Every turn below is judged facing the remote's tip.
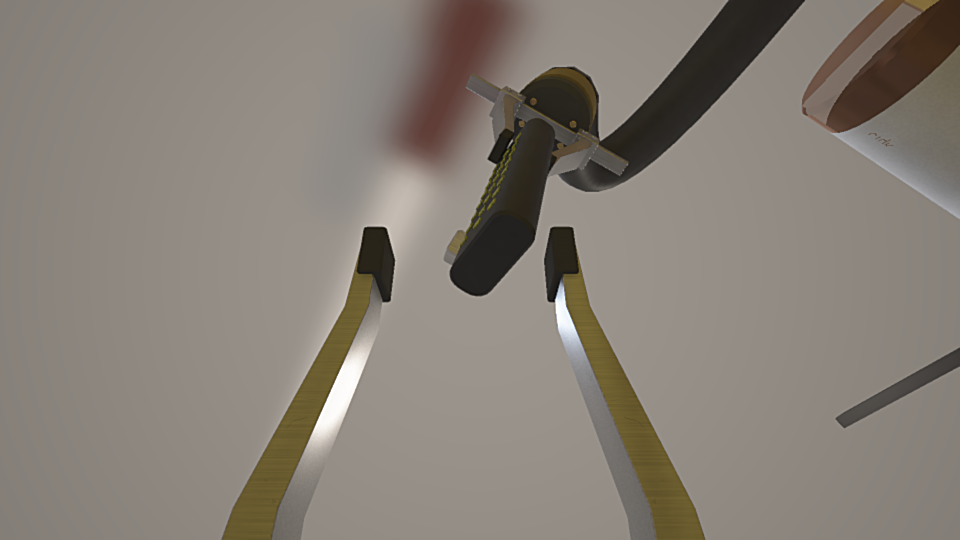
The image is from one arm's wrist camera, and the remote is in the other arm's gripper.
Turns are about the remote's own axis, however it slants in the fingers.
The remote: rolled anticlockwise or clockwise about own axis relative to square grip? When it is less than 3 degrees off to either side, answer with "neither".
Clockwise
